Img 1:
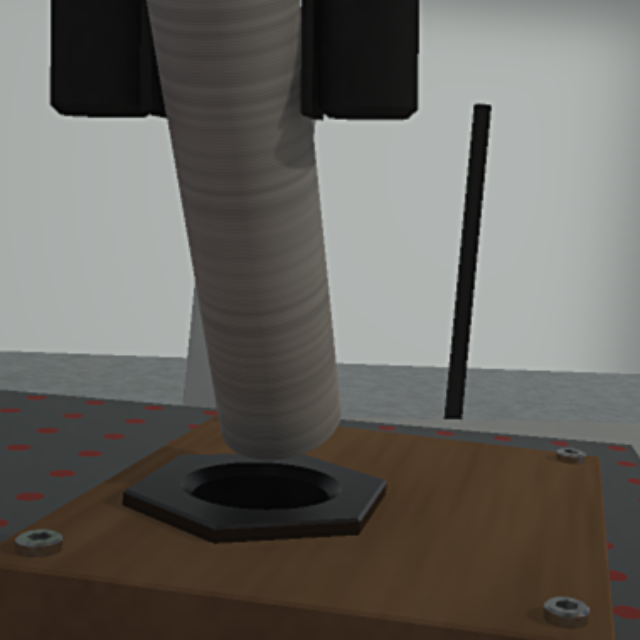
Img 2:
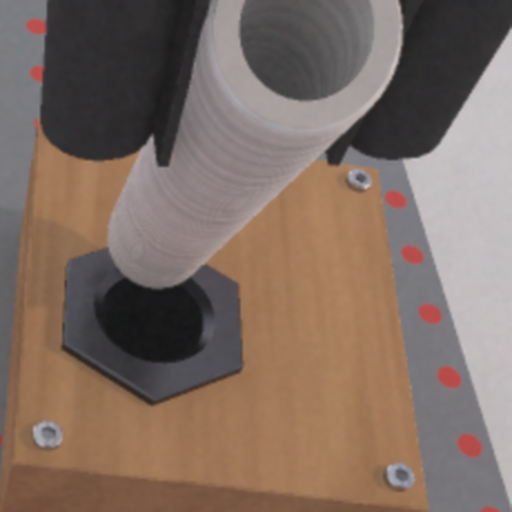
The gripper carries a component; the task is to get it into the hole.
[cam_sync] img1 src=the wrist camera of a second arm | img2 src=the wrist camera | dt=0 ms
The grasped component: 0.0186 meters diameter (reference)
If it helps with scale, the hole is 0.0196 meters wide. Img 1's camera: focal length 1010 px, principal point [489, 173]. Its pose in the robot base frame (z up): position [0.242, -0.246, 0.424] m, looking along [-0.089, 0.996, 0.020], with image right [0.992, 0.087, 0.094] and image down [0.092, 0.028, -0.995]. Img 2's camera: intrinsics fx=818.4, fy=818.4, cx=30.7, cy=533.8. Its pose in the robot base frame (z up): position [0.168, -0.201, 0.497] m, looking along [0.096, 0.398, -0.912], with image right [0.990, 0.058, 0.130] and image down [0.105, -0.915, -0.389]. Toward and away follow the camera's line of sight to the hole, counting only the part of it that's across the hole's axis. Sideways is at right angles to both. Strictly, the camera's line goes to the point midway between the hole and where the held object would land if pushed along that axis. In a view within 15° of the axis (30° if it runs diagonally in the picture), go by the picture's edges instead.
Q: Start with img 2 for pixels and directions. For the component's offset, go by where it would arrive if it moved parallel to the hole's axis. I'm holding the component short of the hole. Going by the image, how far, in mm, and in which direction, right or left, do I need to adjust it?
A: 4.5 mm, right

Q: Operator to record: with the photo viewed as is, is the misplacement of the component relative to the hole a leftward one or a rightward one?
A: Leftward

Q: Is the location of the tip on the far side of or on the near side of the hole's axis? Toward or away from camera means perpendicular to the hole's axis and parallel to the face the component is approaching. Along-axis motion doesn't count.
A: Far side

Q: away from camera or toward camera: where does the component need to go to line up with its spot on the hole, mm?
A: toward camera, 10.3 mm

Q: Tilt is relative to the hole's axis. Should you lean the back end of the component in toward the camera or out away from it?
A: away

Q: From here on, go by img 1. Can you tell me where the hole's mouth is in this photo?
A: [262, 484]

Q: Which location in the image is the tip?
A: [281, 418]

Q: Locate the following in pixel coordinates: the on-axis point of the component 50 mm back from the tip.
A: [242, 126]

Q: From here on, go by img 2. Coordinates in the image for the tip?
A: [158, 235]

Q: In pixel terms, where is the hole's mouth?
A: [154, 311]

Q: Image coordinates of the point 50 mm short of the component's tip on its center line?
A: [237, 125]

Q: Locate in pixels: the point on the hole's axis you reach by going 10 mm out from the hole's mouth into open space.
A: [170, 274]

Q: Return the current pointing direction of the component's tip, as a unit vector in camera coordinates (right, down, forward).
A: [-0.04, -0.10, 0.99]

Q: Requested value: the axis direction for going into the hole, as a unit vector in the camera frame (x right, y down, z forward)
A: [-0.13, 0.39, 0.91]

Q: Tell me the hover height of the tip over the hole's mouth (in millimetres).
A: 7.0 mm

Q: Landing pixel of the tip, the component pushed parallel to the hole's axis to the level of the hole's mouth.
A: [148, 262]

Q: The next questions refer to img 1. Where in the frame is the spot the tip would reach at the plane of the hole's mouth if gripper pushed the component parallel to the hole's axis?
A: [276, 463]
